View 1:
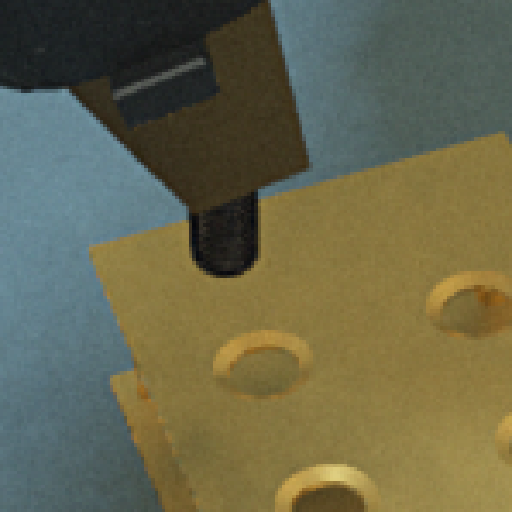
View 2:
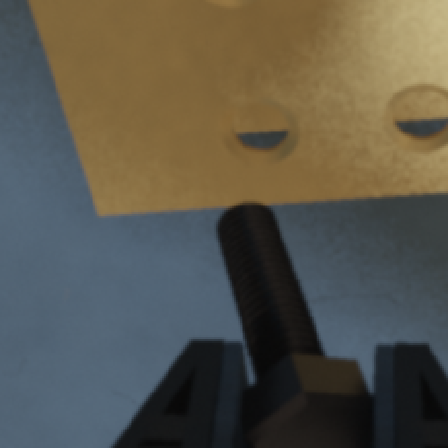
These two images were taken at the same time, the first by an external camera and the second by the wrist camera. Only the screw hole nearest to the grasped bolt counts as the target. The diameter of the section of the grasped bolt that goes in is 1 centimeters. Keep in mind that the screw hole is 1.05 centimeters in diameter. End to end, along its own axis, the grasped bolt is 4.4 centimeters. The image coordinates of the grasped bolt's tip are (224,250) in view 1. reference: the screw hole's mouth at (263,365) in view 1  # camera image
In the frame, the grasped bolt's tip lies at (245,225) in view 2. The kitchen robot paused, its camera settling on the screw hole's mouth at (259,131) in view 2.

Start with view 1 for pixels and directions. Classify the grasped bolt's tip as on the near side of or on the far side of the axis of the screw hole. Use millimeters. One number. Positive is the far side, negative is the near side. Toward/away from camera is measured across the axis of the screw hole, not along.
0
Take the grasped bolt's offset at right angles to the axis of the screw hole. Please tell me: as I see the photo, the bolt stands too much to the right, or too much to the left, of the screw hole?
Too much to the left
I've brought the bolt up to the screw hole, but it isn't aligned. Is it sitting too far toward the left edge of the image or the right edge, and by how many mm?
The left edge, 3 mm
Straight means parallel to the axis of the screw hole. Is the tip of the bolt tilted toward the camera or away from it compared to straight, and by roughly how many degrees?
Away from the camera, 17.1°
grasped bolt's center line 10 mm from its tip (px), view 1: (223,211)
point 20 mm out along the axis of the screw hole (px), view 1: (249,260)
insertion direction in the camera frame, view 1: [0.11, 0.73, 0.67]
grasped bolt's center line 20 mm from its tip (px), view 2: (272,308)
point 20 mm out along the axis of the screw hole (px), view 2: (247,198)
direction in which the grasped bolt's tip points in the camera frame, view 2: [-0.27, -0.50, 0.82]
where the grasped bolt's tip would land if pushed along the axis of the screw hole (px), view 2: (259,146)
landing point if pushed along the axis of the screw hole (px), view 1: (241,369)
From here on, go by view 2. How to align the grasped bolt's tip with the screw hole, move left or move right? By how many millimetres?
left, 1 mm
